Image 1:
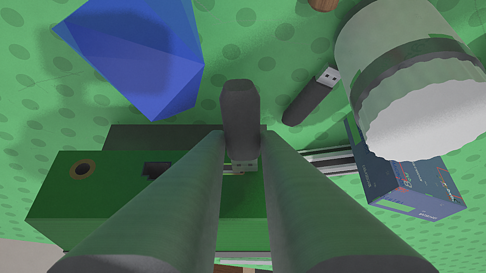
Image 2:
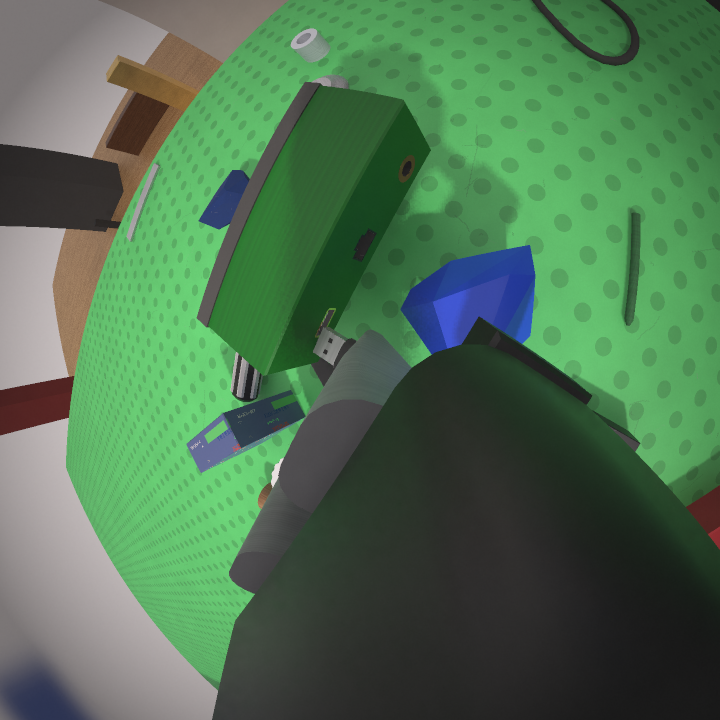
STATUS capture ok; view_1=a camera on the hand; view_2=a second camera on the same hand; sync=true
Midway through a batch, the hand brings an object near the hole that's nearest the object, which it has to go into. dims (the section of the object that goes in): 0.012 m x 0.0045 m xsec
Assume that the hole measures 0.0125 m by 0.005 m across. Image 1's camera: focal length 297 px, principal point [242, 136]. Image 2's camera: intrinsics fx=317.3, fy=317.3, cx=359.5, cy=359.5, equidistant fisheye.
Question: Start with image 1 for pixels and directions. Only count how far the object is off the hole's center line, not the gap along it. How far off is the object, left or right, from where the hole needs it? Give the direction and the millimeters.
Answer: 7 mm right

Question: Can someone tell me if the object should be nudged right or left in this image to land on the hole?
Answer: It should be nudged left.

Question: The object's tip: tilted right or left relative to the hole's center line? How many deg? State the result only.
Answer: 3° right

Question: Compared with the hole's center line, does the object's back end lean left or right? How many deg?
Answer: 3° left

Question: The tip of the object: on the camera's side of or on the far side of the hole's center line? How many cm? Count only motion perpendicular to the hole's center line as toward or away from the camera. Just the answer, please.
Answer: 0.1 cm to the camera's side

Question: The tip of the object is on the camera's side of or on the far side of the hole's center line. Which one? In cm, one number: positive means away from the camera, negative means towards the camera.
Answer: -0.1
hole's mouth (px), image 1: [230, 168]
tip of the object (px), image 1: [245, 167]
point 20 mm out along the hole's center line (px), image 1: [228, 143]
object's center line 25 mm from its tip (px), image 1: [242, 134]
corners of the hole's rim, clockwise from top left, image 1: [217, 164], [243, 164], [243, 173], [217, 173]
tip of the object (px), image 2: [320, 339]
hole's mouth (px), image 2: [325, 322]
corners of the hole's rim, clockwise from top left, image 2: [328, 309], [334, 309], [322, 335], [315, 335]
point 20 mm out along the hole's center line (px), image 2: [363, 348]
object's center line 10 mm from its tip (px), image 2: [338, 350]
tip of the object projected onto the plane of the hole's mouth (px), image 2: [317, 337]
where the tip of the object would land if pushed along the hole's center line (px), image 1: [245, 169]
